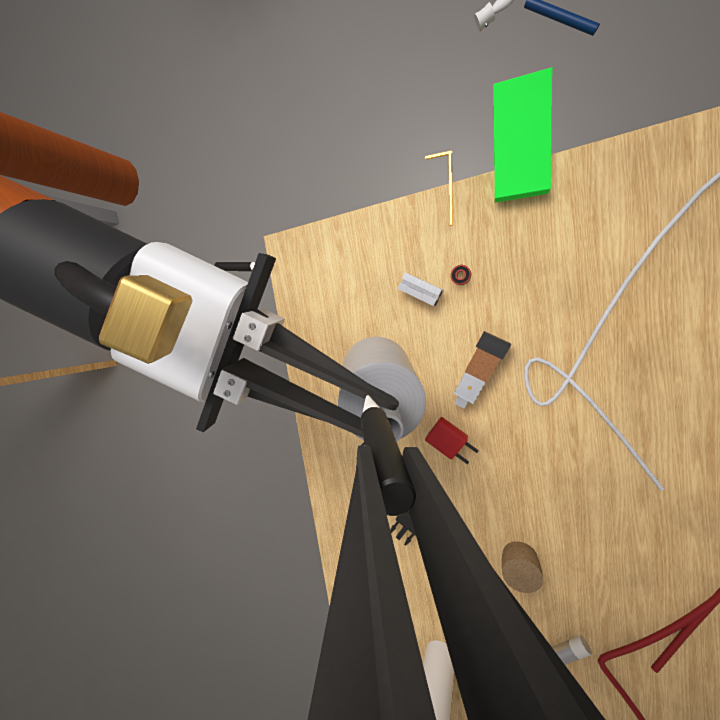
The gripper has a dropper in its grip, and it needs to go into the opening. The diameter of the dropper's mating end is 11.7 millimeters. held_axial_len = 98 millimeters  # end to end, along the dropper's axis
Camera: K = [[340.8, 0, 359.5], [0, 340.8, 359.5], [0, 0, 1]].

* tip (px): [367, 397]
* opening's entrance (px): [386, 430]
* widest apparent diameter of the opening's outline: 28 px
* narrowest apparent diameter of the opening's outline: 25 px
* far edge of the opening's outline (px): [388, 442]
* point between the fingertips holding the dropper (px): [384, 460]
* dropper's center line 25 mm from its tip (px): [371, 412]
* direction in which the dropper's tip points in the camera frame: [-0.06, -0.20, 0.98]
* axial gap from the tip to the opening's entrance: 2 mm
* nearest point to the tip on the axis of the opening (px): [387, 432]
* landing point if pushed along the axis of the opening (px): [367, 395]
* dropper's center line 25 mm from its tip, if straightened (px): [369, 417]
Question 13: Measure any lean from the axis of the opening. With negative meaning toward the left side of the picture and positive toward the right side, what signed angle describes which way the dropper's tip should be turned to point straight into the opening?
+4°
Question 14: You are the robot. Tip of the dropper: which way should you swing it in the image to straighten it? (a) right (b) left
a
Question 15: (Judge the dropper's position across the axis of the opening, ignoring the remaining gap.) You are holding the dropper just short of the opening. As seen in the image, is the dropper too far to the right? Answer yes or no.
No
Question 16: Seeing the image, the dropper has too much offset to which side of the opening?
The left
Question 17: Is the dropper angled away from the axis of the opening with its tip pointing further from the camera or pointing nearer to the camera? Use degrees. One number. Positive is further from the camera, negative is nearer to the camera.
5
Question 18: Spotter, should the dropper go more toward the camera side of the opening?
No
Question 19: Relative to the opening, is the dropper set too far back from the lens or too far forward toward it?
Too far forward toward the lens, 24 mm.
